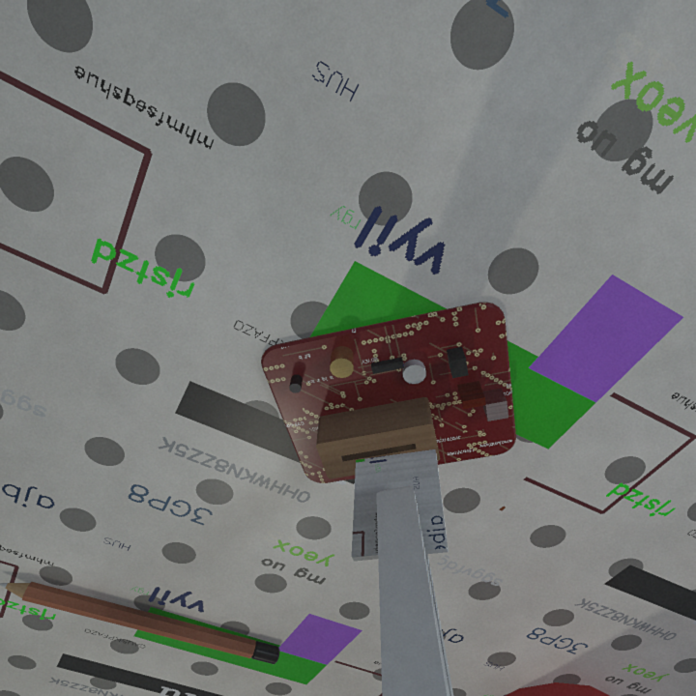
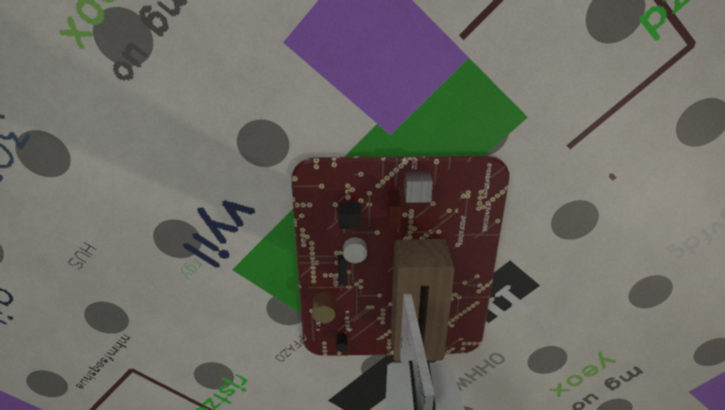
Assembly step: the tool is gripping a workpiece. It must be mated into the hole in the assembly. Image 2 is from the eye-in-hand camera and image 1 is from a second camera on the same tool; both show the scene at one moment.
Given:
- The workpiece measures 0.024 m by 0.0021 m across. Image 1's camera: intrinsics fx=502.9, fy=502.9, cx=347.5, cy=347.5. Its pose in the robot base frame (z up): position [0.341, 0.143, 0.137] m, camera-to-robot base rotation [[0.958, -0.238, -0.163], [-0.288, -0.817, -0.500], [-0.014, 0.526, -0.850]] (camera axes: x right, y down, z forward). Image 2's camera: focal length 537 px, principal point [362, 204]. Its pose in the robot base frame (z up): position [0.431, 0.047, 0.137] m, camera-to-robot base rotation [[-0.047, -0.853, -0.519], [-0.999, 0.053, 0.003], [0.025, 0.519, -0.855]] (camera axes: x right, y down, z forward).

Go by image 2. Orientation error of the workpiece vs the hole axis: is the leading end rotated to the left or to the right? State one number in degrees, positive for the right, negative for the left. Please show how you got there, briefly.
Leading end at [405, 325]
20 mm back along its center line: [417, 384]
If it were straight, that would be at [412, 381]
The difference has a component of 4.2 px to the right
At about 4.0 px/mm, that's 4.2 / 4.0 = 1.0 mm
Its rear end leans asin(1.0 / 20) = 3° that way, so its leading end points to the left
Answer: -3
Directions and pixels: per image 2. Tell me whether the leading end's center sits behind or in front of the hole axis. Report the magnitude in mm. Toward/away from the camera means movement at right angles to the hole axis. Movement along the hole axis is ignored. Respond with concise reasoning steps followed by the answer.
Image 2: leading end at [405, 325], hole at [422, 316]
Image 1: leading end at [395, 456], hole at [378, 452]
Let g be the gap along the axis, d the offset away from image 2's camera, and s the offset to the right in image 2
s ≈ -5.3 mm
In image 2 it looks 1.5 mm out along the axis: 0.69 g + 0.72 d + 0.02 s = 1.5
In image 1 it looks 5.1 mm across the axis (right is positive): -0.94 d + 0.33 s = 5.1
Solving: g = 9.9 mm, d = -7.3 mm
Answer: in front, 7.3 mm
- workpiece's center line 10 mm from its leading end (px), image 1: [396, 483]
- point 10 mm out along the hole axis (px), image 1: [379, 475]
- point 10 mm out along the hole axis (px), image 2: [426, 341]
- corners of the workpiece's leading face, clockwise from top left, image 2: [403, 293], [411, 293], [406, 353], [399, 353]
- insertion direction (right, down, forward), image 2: [-0.02, -0.52, 0.85]
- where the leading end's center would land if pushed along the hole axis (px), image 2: [402, 301]
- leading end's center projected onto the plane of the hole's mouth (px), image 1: [393, 434]
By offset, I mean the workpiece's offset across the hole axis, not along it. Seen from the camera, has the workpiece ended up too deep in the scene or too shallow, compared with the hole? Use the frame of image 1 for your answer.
Too shallow
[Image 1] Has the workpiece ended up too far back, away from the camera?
No
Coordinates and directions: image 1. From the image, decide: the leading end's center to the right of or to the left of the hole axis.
right
